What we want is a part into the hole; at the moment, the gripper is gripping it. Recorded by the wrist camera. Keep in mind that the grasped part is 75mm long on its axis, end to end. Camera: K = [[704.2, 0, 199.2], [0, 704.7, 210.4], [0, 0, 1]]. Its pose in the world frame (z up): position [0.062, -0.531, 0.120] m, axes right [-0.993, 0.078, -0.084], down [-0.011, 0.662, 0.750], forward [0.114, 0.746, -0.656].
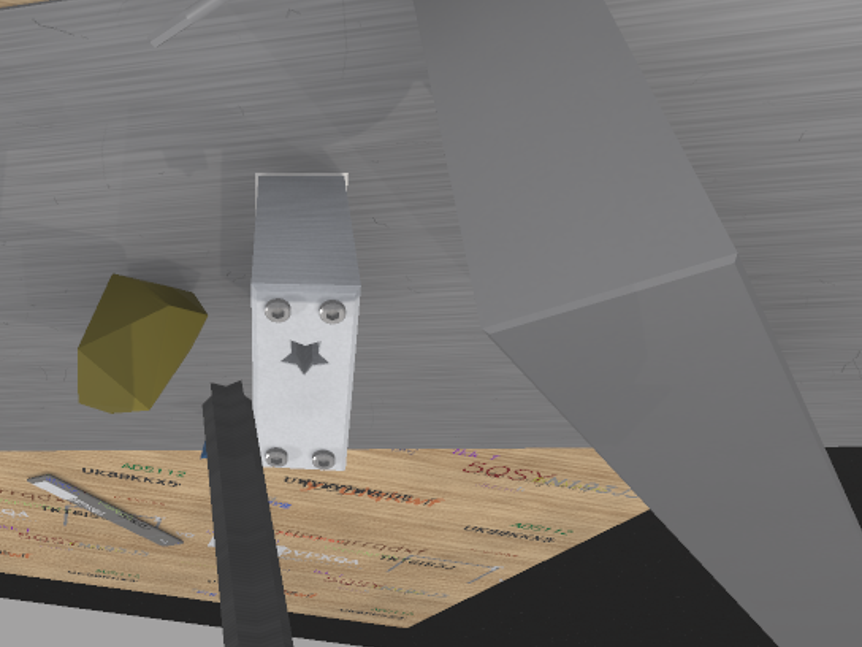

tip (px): (226, 395)
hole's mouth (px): (305, 356)
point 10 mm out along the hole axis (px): (306, 390)
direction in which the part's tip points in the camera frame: [-0.07, -0.52, 0.85]
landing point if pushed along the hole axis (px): (232, 336)
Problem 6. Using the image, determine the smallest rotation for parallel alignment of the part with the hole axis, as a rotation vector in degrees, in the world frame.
[1, 9, 3]
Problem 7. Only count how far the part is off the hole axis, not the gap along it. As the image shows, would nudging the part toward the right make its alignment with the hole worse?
No
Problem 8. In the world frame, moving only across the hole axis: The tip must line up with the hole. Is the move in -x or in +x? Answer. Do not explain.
-x
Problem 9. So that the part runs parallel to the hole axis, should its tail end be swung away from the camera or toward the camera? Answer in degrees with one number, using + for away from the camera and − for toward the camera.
0
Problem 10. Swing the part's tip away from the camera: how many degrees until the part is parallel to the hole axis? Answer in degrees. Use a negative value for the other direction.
0
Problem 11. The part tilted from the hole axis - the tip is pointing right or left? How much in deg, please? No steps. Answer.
left, 10°
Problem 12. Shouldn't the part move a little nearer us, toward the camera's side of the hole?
No
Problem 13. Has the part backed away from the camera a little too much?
No
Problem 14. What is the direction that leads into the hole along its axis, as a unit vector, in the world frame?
[0.00, 0.30, -0.95]
